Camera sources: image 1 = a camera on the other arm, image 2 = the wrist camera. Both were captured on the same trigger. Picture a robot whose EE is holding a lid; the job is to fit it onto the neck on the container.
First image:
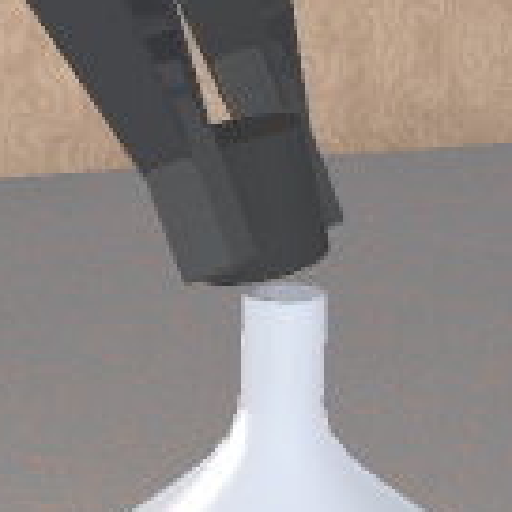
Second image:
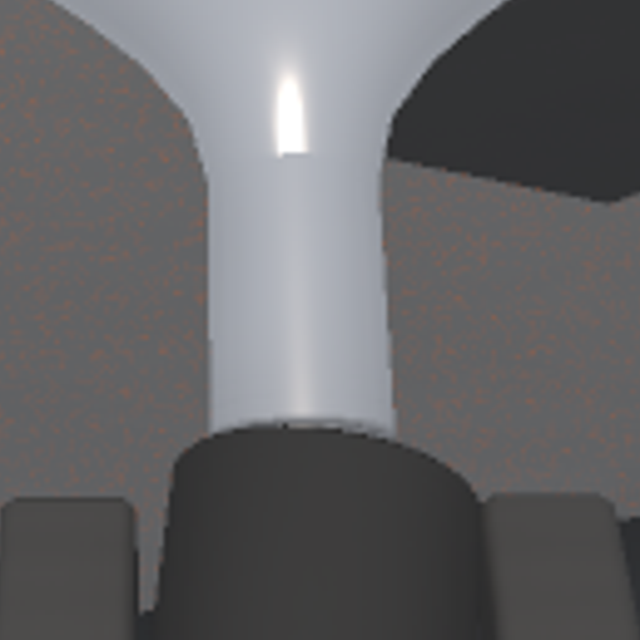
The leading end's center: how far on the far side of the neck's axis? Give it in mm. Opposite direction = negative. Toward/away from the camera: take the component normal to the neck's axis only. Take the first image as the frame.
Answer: 2.3
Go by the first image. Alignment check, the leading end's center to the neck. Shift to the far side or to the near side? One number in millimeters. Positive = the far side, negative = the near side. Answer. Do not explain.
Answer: -2.3
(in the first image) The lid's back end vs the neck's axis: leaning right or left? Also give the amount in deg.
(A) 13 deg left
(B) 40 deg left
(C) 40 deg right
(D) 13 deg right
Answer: A
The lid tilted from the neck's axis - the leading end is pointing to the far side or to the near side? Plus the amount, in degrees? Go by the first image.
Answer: Far side, 2 deg
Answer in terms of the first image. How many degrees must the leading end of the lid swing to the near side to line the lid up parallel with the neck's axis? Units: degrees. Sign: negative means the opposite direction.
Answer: 2
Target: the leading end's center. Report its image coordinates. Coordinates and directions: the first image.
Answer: [265, 263]
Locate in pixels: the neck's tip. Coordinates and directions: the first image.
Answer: [285, 292]
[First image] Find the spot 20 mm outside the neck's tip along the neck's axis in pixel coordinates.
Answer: [290, 136]
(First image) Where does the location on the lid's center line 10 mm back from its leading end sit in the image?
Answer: [248, 188]
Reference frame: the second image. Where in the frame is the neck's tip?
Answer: [302, 438]
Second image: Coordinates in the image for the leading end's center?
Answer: [325, 488]
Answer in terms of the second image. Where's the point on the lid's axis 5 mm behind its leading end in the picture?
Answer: [318, 588]
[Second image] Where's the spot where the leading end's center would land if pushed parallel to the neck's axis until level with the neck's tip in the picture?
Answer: [323, 426]
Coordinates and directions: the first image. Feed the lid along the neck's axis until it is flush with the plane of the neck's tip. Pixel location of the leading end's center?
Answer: [264, 287]
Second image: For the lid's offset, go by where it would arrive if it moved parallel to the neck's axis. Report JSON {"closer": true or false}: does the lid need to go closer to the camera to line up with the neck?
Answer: {"closer": false}
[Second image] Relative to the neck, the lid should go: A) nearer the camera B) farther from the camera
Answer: B
